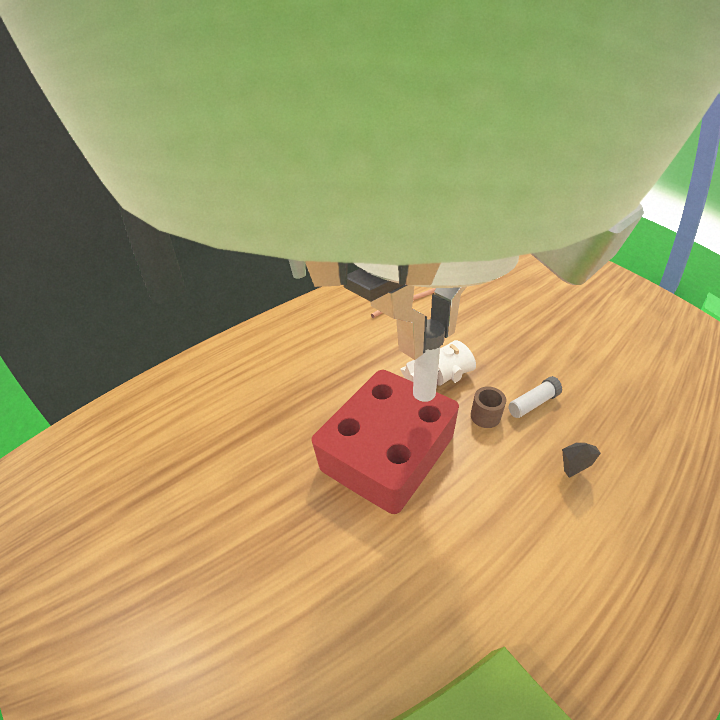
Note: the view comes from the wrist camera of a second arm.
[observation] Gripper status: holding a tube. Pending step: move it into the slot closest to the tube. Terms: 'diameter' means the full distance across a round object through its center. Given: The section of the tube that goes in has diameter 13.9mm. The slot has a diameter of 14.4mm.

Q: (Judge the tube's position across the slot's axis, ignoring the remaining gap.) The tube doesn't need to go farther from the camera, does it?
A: Yes, it does.
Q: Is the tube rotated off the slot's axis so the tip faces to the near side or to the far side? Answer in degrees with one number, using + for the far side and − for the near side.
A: 0
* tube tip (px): (424, 394)
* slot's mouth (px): (429, 413)
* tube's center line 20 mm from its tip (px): (426, 369)
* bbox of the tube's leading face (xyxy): [414, 387, 434, 401]
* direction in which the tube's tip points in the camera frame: [0.05, 0.73, 0.68]
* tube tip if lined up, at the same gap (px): (431, 392)
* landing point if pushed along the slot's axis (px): (422, 414)
